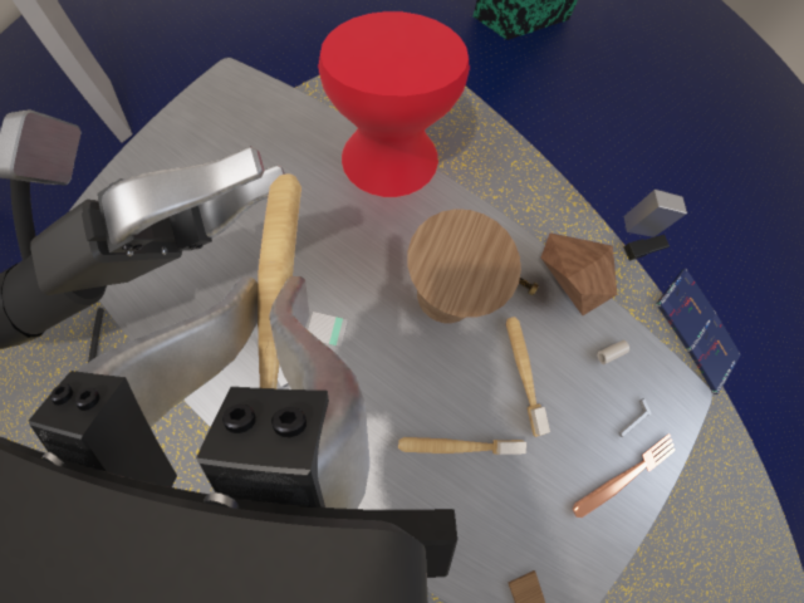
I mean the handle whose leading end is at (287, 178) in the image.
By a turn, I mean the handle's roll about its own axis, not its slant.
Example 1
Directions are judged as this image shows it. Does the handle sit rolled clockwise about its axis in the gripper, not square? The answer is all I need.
No

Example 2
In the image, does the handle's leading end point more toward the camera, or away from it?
Away
